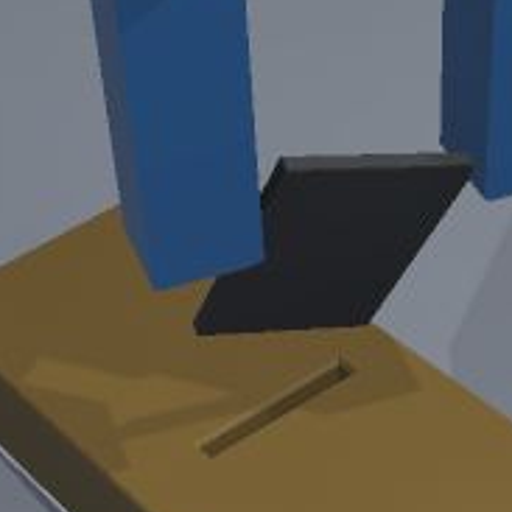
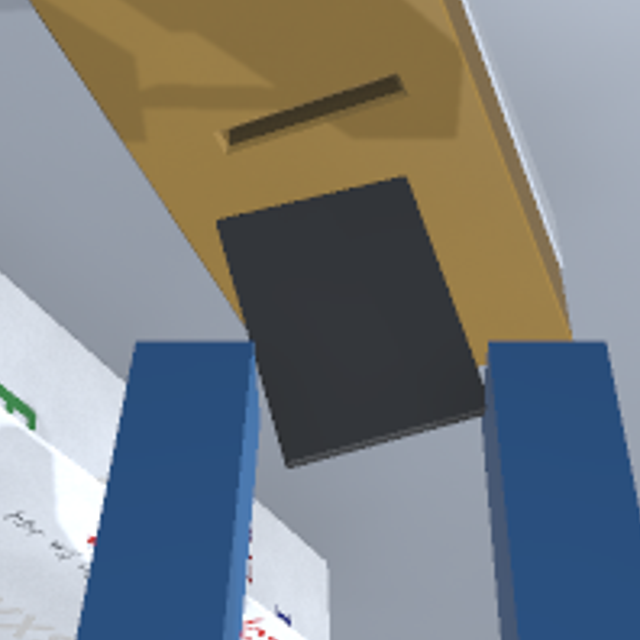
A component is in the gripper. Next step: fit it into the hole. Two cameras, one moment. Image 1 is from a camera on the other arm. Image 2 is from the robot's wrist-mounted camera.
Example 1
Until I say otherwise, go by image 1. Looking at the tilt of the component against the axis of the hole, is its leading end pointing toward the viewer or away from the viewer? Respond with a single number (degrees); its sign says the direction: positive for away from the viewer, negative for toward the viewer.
14
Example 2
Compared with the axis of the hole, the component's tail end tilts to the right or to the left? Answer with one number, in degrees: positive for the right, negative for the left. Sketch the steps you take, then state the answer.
Leading end at (280, 325)
30 mm back along its center line: (374, 172)
If it were straight, that would be at (274, 123)
The difference has a component of 97.6 px to the right
At about 8.98 px/mm, that's 97.6 / 8.98 = 10.9 mm
Its tail end leans asin(10.9 / 30) = 21° that way, so its leading end points to the left
Answer: 21
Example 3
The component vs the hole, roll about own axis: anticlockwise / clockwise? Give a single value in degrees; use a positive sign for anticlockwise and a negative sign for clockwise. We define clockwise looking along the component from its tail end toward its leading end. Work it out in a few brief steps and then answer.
Across its leading end, its midline runs from (194, 330) to (364, 320)
Matched to the hole, that would run from (208, 358) to (349, 293)
So it's rolled about 21° clockwise
Answer: -21
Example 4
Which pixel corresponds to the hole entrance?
(275, 407)
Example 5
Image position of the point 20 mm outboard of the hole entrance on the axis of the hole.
(271, 292)
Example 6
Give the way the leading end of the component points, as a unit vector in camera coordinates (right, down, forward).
[-0.22, 0.44, 0.87]
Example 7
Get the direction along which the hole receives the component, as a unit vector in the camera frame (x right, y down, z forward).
[0.14, 0.66, 0.74]
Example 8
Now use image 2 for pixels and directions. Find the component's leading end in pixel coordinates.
(312, 200)
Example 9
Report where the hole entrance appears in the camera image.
(309, 114)
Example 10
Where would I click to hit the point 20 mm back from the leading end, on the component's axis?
(359, 344)
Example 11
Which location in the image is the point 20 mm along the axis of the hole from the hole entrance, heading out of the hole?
(305, 215)
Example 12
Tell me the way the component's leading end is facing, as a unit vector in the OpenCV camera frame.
[-0.29, -0.87, 0.40]
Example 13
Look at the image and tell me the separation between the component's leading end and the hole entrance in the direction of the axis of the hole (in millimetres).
15.5
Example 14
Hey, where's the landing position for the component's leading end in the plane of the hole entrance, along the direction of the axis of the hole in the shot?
(314, 123)
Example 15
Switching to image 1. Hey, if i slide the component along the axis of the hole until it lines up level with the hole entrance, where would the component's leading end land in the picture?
(283, 413)
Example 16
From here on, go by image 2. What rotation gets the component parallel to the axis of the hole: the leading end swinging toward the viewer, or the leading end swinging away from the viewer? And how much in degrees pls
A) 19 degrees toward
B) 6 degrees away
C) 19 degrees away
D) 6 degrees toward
C
